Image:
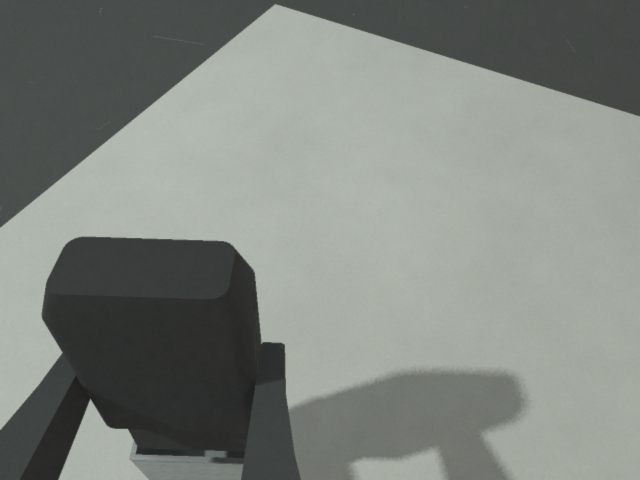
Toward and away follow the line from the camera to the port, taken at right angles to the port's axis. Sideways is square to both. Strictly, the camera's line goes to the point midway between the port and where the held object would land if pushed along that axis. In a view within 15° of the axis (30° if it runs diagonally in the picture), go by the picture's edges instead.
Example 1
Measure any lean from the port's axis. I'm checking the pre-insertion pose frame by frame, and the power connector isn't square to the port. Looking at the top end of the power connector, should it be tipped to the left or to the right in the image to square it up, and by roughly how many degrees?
To the left, about 4°
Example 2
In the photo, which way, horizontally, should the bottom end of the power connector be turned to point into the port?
Right
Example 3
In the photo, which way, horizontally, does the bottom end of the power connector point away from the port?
Left
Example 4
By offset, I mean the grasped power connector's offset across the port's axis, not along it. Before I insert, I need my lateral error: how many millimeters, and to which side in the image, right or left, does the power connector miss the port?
1.2 mm, right
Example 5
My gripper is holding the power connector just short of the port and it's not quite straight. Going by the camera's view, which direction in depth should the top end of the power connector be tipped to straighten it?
Toward the camera
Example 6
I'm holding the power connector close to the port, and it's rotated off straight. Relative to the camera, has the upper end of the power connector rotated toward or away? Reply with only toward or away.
away
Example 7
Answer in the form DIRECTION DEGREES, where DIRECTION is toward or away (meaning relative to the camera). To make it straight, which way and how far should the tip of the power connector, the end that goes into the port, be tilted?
away 5
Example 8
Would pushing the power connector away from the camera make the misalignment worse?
No
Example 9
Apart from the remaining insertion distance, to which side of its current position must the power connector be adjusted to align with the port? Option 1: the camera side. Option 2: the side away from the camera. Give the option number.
2
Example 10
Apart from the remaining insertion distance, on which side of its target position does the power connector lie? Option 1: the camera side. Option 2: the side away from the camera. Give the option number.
1
